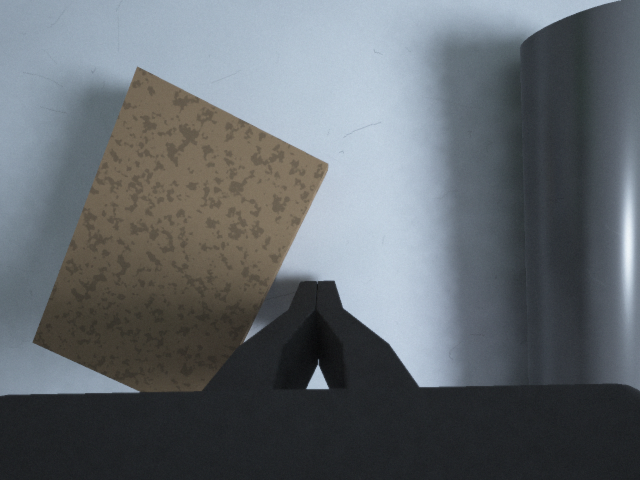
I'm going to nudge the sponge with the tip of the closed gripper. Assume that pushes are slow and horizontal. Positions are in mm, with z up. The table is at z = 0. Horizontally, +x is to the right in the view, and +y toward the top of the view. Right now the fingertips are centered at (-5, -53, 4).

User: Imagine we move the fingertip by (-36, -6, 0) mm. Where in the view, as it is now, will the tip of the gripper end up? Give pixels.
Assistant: (226, 320)

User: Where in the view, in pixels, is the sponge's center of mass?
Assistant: (190, 250)

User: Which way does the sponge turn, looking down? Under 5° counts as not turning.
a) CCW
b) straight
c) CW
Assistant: c
